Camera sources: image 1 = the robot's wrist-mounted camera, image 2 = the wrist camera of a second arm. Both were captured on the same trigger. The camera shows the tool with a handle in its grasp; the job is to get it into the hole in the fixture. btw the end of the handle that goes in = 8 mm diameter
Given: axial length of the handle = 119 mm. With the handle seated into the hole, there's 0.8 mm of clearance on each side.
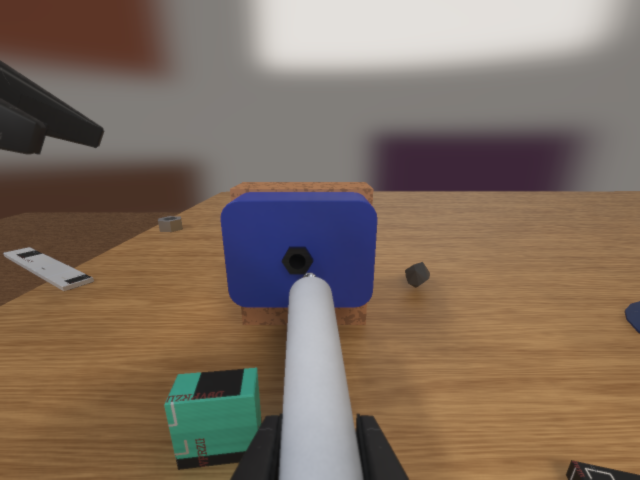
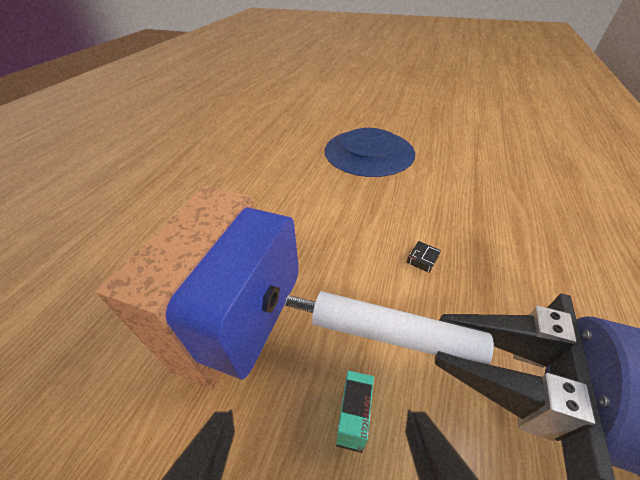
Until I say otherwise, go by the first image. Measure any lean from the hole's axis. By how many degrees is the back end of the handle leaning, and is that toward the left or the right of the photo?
3.1°, toward the right.

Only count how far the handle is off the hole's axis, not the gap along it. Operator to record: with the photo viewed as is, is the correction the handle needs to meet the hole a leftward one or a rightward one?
Leftward

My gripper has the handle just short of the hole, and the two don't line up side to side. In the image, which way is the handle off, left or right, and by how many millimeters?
Right, 8.2 mm

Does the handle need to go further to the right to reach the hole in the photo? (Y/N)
N

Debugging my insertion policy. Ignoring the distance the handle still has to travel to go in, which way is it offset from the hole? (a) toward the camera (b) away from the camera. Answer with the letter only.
b
